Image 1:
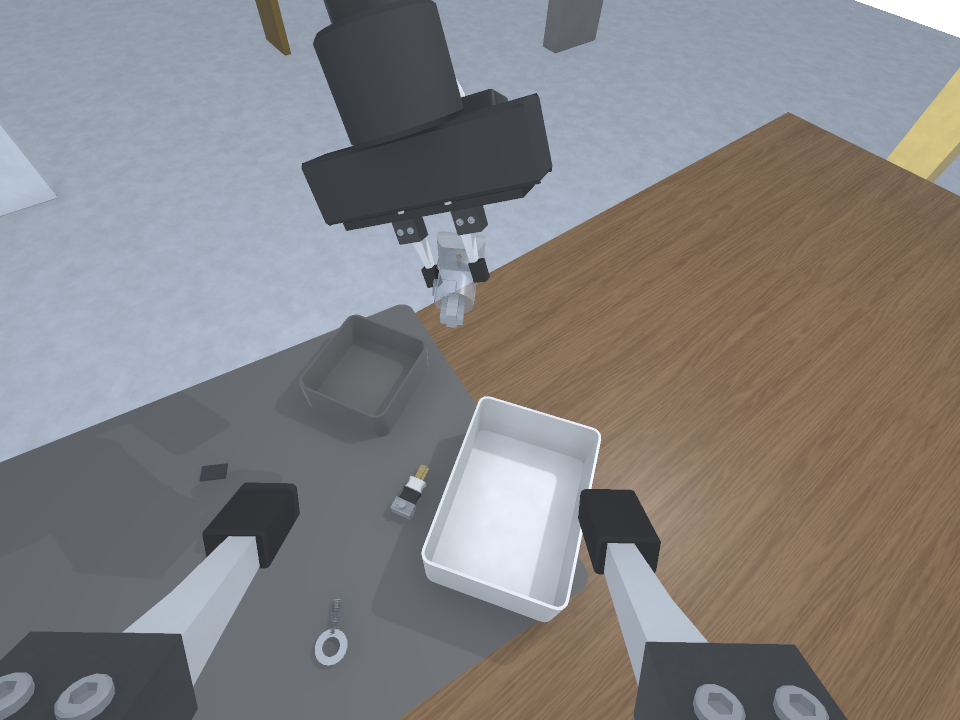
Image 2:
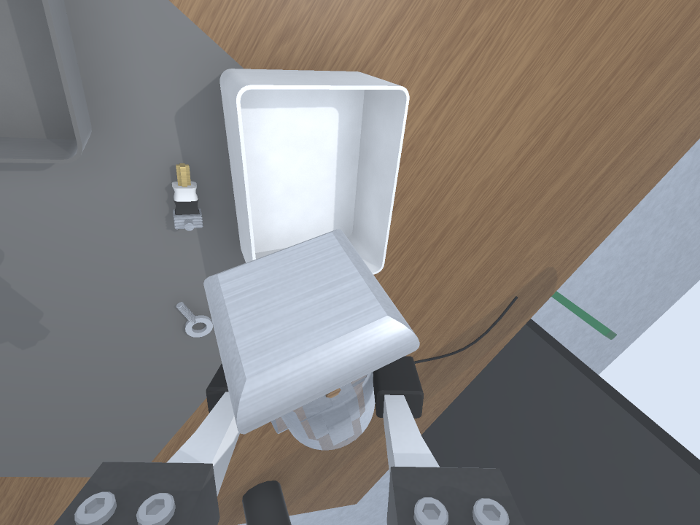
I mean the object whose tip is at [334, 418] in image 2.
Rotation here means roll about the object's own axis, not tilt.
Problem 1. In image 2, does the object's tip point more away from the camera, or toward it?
Away

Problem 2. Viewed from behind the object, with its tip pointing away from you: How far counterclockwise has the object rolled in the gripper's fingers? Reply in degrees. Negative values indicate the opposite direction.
26

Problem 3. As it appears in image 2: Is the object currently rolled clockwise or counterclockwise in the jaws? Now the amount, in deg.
26 degrees counterclockwise
